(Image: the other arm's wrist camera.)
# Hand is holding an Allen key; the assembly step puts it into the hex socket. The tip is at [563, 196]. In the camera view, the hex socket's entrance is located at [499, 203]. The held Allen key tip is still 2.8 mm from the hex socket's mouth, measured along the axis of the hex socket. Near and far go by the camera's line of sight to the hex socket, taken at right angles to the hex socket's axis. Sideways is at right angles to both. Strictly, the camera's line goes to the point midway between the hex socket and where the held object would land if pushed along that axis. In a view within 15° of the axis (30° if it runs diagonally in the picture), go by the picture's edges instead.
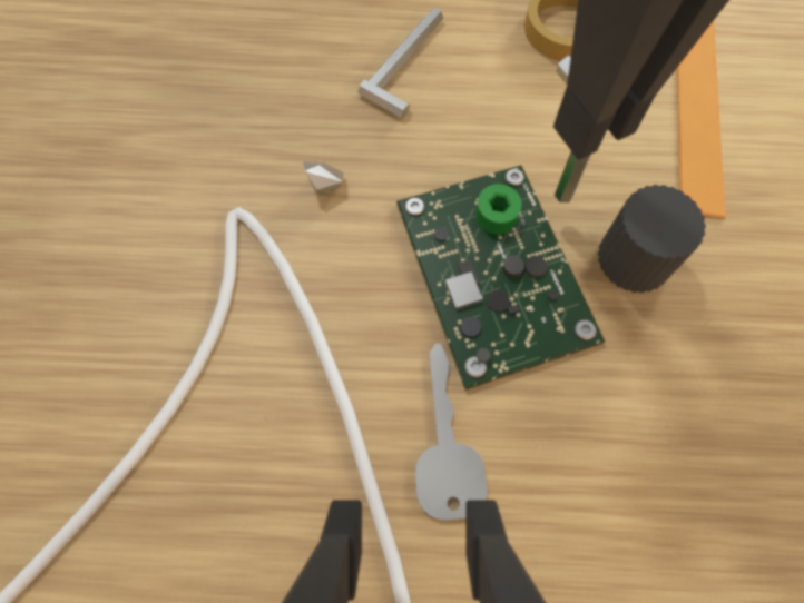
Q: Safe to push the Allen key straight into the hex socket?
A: Not yet. Tilt the Allen key's top 2° toward the camera, pivoting on its tip. Twist it 10° clockwise, as seen from its top. Shift the Allen key 0.0204 m left and 0.0094 m toward the camera. Then slide it straight in.
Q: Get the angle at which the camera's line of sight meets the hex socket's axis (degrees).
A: 29
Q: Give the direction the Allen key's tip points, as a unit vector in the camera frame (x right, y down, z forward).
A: [-0.01, 0.47, 0.88]
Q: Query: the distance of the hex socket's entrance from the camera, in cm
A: 24.3 cm
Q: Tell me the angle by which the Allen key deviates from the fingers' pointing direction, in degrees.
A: 2
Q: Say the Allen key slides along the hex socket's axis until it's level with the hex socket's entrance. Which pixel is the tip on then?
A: [561, 199]
